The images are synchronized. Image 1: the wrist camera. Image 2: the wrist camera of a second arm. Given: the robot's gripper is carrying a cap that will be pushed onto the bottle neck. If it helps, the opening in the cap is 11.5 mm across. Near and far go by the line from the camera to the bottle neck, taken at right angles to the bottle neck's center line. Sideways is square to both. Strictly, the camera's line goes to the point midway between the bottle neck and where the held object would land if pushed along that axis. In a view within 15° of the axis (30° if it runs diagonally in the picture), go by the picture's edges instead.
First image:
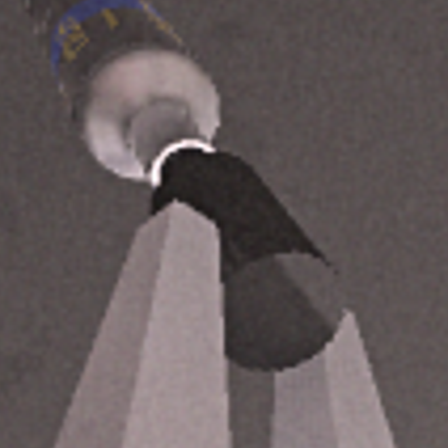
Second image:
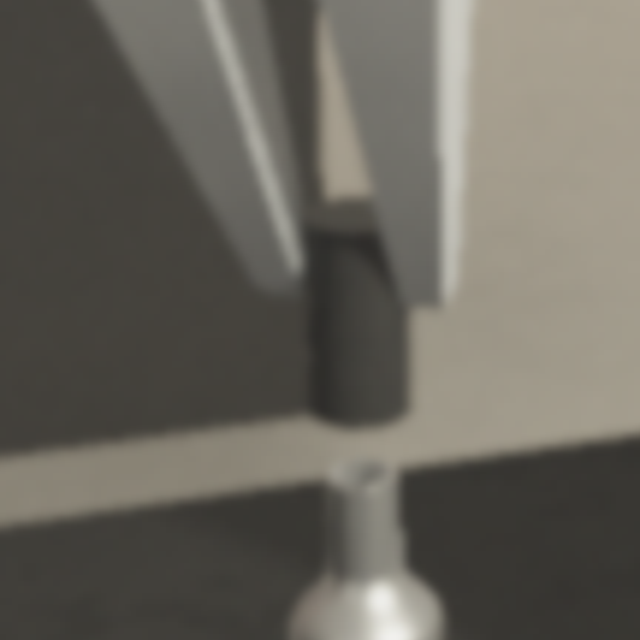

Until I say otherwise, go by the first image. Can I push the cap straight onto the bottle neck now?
Yes. It's lined up and straight, so push it straight on.
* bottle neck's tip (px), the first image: [187, 173]
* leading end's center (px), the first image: [206, 203]
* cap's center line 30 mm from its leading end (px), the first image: [275, 307]
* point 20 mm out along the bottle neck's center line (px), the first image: [225, 232]
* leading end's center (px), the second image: [360, 408]
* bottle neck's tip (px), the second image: [362, 472]
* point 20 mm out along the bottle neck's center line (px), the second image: [359, 352]
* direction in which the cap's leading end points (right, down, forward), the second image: [-0.03, 0.95, 0.32]
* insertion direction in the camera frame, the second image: [-0.03, 0.95, 0.32]
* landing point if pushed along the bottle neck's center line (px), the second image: [362, 472]
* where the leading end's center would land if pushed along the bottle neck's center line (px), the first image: [187, 173]
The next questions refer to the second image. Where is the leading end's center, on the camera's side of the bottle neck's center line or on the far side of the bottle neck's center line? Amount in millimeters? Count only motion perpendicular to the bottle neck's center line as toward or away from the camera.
0.0 mm
